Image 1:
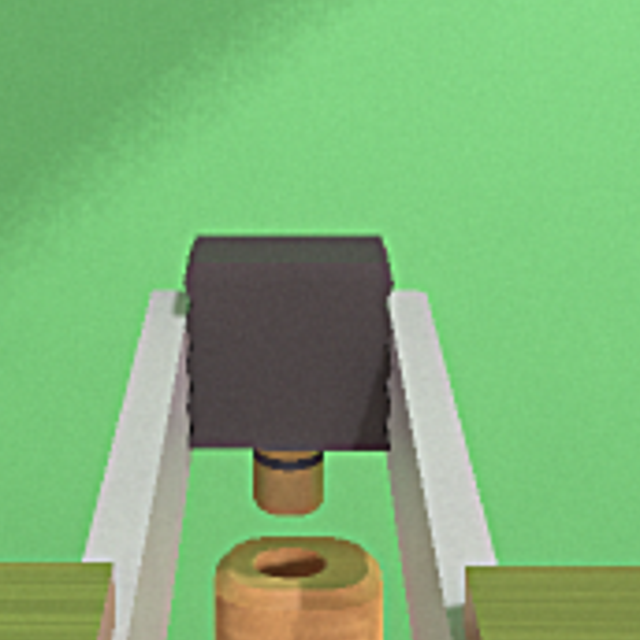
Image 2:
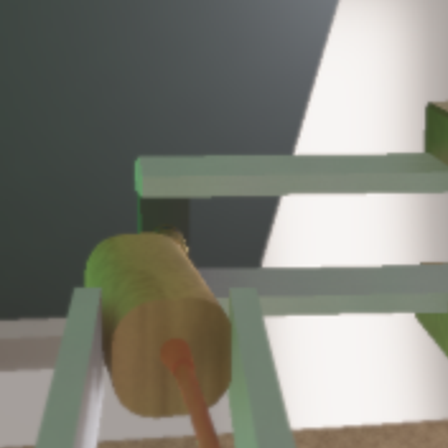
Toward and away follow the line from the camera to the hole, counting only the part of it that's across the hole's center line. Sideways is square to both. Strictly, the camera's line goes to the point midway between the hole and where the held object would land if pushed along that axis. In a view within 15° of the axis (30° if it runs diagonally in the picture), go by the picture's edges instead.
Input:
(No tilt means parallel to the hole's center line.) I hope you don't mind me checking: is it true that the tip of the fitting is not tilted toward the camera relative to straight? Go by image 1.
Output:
Yes
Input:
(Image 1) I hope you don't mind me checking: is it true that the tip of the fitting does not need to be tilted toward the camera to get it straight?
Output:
No
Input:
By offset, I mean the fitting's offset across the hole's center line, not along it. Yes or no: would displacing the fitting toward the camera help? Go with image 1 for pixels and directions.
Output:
No
